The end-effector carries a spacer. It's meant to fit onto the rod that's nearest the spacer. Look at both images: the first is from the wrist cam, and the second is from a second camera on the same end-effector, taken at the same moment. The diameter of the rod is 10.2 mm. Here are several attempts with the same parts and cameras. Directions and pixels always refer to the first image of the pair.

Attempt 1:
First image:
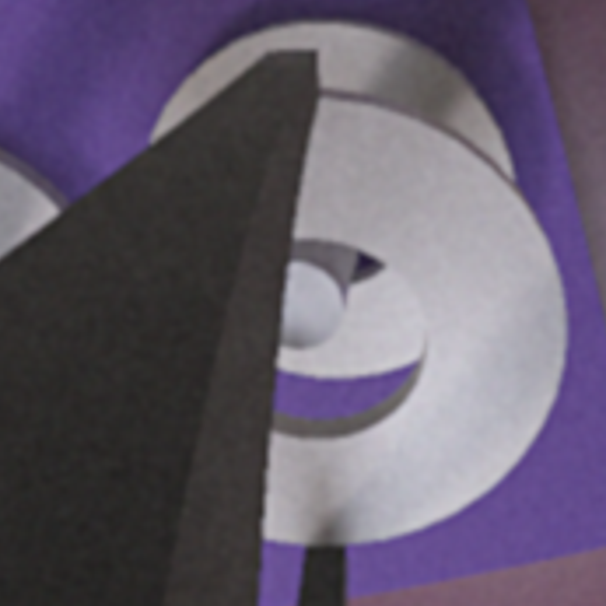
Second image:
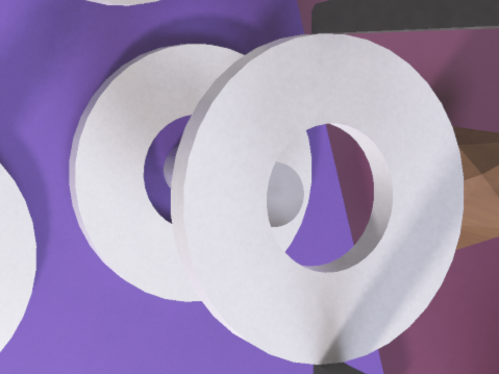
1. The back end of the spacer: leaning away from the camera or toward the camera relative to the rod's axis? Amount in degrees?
Toward, 1 degree
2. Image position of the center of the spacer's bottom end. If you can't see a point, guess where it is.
(316, 324)
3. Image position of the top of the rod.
(295, 306)
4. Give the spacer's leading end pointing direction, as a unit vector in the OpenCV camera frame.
[-0.02, -0.32, 0.95]
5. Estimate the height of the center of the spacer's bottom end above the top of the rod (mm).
6 mm

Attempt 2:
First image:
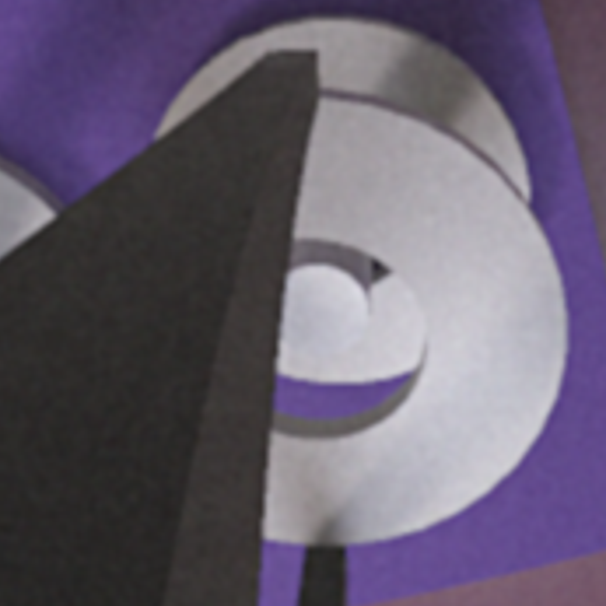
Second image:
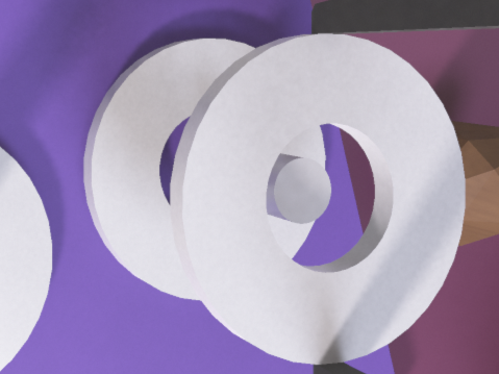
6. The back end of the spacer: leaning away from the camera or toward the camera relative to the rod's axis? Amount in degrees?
0 degrees
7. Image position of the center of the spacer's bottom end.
(316, 324)
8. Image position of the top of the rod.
(318, 311)
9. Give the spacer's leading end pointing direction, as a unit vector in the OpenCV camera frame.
[-0.01, -0.32, 0.95]
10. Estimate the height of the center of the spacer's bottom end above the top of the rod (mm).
3 mm

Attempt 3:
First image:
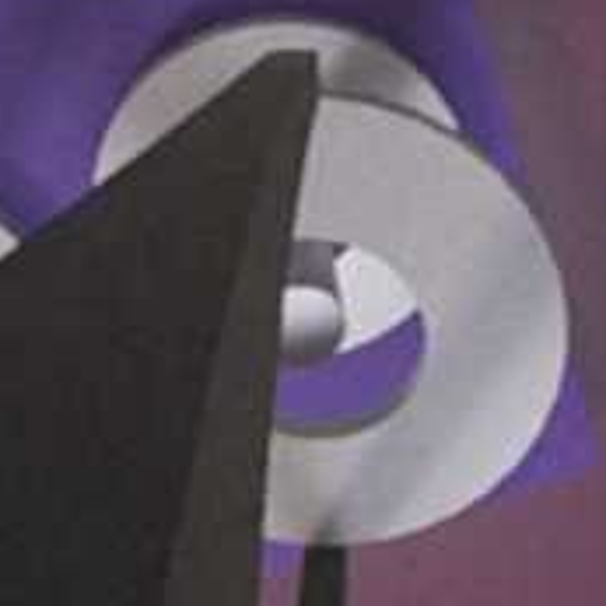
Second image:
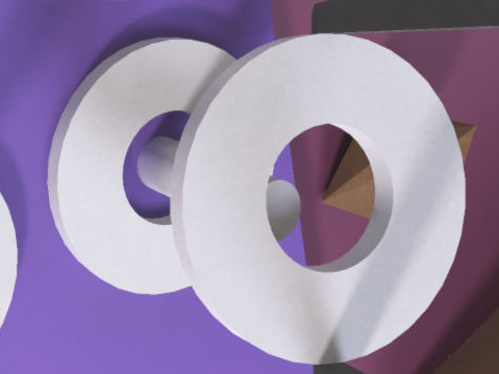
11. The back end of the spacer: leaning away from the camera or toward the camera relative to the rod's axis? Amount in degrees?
Toward, 8 degrees
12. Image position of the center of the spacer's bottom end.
(316, 324)
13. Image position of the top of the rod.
(298, 329)
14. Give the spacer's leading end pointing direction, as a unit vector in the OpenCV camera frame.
[-0.01, -0.32, 0.95]
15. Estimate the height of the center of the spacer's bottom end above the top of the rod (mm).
6 mm

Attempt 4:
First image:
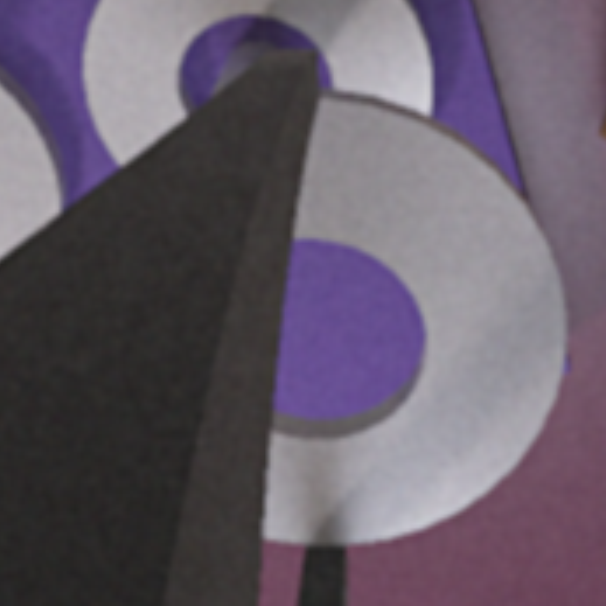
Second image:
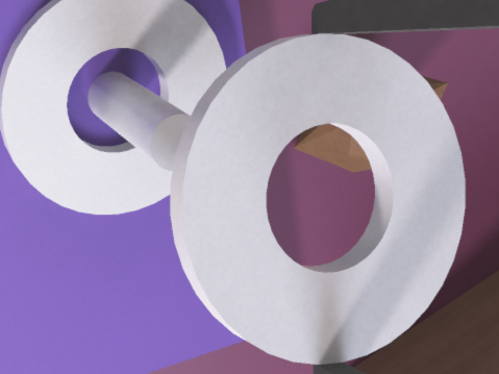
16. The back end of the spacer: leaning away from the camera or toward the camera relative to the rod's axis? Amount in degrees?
Toward, 12 degrees
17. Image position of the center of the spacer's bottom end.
(316, 324)
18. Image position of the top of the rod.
(221, 197)
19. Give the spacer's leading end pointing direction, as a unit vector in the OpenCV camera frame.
[-0.01, -0.32, 0.95]
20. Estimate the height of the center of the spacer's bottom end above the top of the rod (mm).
22 mm

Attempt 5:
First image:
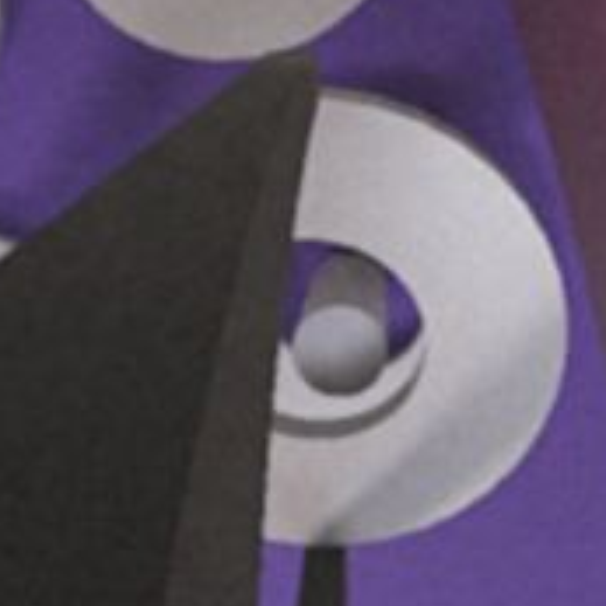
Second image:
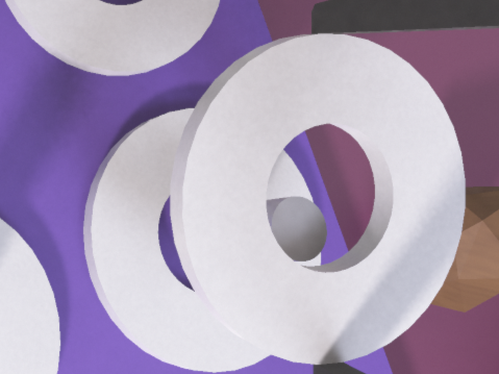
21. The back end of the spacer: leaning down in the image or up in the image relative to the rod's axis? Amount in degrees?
Down, 13 degrees
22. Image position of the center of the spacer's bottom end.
(316, 324)
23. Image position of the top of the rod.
(339, 352)
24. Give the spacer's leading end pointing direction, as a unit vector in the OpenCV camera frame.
[-0.01, -0.32, 0.95]
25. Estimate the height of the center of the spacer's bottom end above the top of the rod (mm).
8 mm
